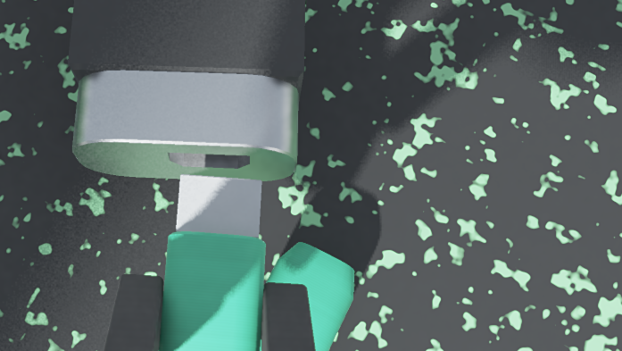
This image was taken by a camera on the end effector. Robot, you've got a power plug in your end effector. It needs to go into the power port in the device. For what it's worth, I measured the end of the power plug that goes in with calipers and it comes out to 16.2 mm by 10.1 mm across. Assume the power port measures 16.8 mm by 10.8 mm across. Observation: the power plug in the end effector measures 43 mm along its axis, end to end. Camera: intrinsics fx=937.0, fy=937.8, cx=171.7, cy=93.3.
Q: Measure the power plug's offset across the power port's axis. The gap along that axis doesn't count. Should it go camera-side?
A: No.
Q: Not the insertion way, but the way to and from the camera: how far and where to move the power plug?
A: 3 mm farther from the camera
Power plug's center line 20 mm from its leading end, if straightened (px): (216, 281)
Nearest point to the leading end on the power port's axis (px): (208, 184)
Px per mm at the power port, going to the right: 4.8
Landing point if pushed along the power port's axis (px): (222, 158)
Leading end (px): (220, 182)
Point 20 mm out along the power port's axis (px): (204, 257)
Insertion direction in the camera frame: [0.06, -0.94, 0.32]
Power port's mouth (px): (209, 161)
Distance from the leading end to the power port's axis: 4 mm
